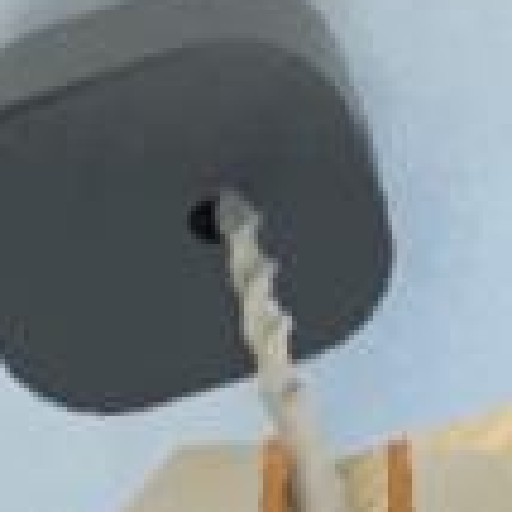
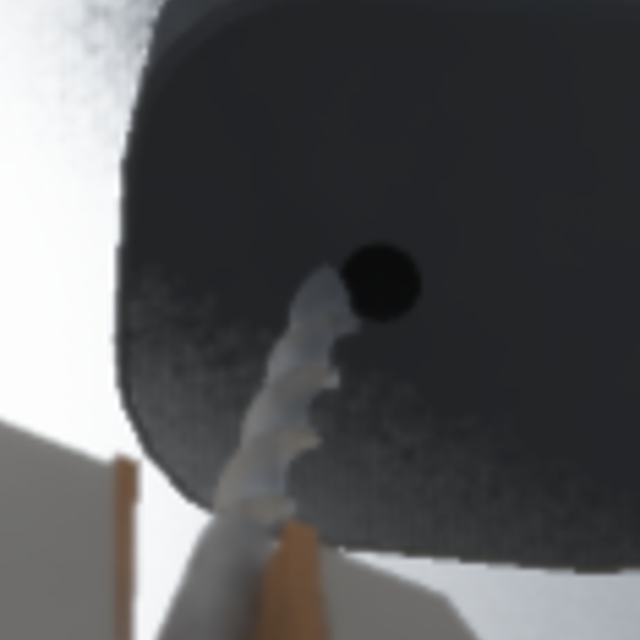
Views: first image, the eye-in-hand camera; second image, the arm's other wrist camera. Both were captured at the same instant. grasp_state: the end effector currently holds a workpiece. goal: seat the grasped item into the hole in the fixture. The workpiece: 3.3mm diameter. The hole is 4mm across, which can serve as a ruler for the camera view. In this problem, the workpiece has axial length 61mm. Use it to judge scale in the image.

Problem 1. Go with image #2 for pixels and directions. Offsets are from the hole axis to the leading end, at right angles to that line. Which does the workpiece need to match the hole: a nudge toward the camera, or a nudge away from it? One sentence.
It needs a nudge toward the camera.

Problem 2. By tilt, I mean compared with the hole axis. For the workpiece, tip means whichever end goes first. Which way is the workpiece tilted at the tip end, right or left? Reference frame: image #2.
Right

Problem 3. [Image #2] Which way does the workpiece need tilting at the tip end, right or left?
Left

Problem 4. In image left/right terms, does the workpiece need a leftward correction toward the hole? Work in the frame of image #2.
No

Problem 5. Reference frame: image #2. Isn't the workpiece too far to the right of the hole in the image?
No

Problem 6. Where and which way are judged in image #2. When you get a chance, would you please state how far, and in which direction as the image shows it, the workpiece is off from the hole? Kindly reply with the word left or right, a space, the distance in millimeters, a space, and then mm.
left 2.3 mm

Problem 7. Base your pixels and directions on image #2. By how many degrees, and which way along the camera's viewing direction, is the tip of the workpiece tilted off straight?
2° away from the camera

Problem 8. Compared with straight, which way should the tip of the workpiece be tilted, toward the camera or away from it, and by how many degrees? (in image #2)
Toward the camera, 2°

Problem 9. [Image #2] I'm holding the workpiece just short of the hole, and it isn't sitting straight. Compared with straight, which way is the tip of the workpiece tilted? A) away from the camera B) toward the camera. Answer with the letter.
A
